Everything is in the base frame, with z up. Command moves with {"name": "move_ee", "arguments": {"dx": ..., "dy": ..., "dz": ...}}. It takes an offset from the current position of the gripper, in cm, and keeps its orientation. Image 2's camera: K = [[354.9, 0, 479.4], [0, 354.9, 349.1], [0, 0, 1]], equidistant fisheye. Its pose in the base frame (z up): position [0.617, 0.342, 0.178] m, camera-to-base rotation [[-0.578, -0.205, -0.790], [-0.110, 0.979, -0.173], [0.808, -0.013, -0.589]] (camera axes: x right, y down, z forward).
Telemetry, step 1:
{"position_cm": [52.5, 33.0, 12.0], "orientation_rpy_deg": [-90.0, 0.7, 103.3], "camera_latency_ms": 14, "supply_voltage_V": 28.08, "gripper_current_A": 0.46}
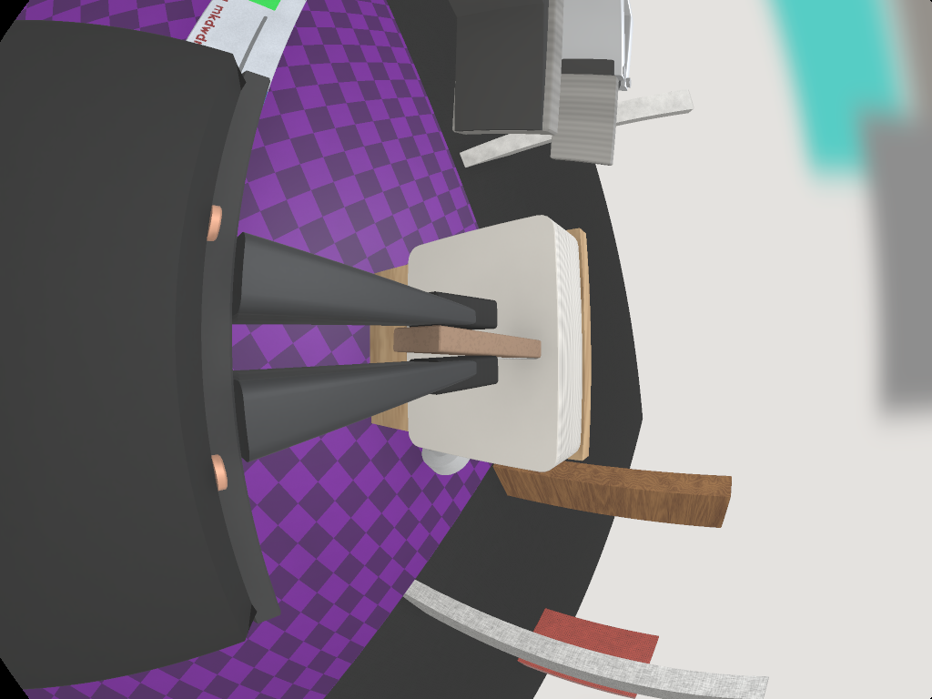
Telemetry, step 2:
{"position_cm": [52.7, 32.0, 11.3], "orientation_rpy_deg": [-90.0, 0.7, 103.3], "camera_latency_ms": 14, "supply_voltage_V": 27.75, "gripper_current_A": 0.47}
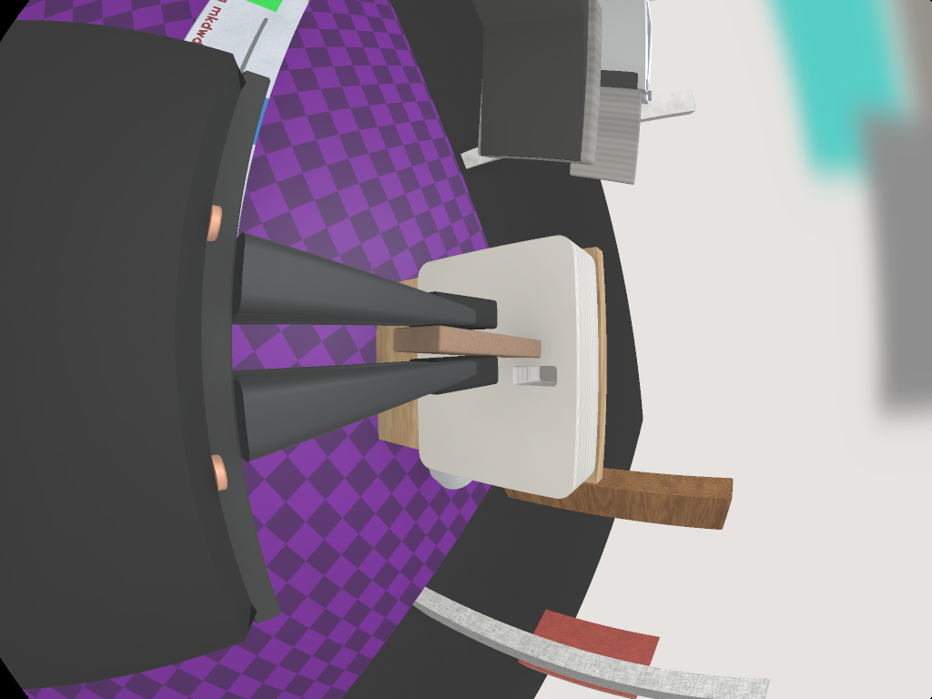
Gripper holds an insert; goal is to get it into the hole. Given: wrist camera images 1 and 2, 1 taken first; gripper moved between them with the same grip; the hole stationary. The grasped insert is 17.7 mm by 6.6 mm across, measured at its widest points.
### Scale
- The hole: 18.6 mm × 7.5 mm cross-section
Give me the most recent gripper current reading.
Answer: 0.47 A

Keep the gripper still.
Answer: {"name": "move_ee", "arguments": {"dx": 0.0, "dy": 0.0, "dz": 0.0}}

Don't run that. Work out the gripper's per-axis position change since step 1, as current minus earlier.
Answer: [0.2, -1.0, -0.7]
